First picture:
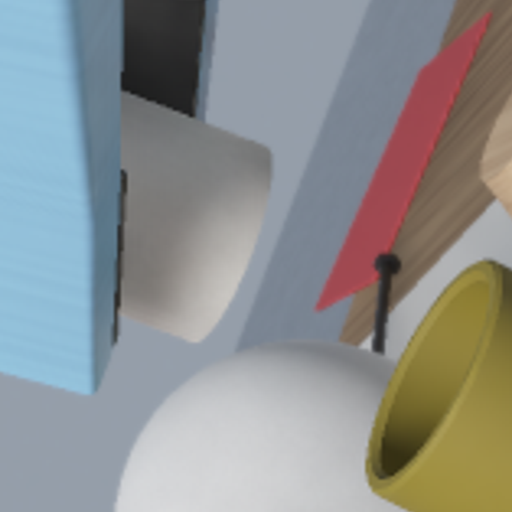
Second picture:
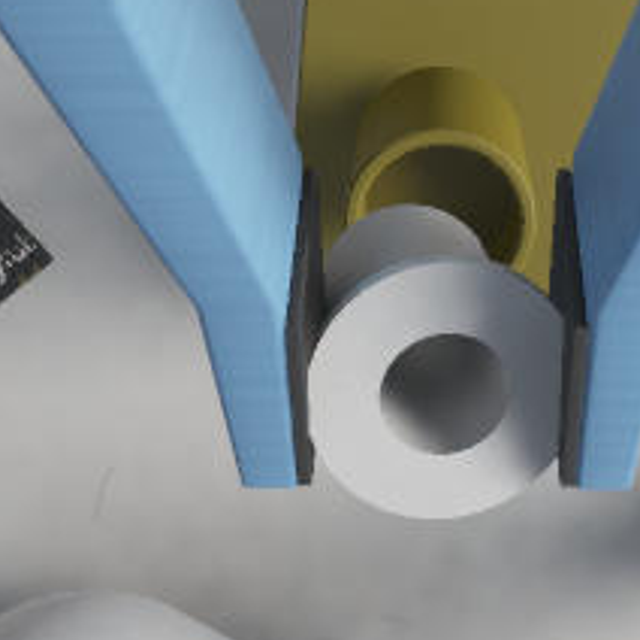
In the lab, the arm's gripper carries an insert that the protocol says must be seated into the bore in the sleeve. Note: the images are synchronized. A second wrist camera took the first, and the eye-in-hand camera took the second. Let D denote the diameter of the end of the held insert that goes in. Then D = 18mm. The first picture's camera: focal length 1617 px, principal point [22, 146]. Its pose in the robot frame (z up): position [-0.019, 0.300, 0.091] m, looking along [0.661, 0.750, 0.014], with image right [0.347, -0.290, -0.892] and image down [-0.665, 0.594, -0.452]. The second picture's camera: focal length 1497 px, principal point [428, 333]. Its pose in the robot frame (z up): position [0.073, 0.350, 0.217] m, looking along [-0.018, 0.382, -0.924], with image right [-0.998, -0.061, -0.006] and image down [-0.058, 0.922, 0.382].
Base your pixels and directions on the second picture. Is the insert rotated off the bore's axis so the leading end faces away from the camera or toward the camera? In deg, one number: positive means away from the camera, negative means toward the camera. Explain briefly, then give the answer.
Leading end at [405, 289]
20 mm back along its center line: [434, 367]
If it were straight, that would be at [401, 368]
The difference has a component of 1.0 px toward the camera
At about 10.2 px/mm, that's 1.0 / 10.2 = 0.1 mm
Its tail end leans asin(0.1 / 20) = 0° that way
Final answer: 0
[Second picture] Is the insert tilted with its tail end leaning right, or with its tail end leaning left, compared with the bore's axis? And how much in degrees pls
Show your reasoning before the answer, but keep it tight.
Leading end at [405, 289]
20 mm back along its center line: [434, 367]
If it were straight, that would be at [401, 368]
The difference has a component of 33.8 px right
At about 11.09 px/mm, that's 33.8 / 11.09 = 3.0 mm
Its tail end leans asin(3.0 / 20) = 9° that way, so its leading end points left
Final answer: Right, 9 degrees
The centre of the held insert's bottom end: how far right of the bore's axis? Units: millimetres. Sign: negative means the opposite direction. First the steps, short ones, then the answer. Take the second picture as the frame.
Leading end at [405, 289], bore at [439, 224]
Gap along the axis ≈ 19.6 mm
Pushed straight in, it lands at [409, 228]
Its miss has a component of 30.8 px left
Scale that way ≈ 8.74 px/mm
Offset = 30.8 / 8.74 = 3.5 mm
Final answer: -3.5
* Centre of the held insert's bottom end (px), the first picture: [227, 243]
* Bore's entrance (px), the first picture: [427, 373]
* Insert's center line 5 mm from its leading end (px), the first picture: [174, 223]
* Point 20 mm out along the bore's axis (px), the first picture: [215, 265]
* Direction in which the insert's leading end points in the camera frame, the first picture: [0.93, 0.35, 0.09]
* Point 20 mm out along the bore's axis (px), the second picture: [440, 286]
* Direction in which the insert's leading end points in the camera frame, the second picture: [-0.15, -0.38, 0.91]
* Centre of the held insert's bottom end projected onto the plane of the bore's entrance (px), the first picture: [431, 346]
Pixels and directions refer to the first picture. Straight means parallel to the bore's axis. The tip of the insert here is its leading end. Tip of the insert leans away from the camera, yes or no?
Yes
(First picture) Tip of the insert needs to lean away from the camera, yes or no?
No
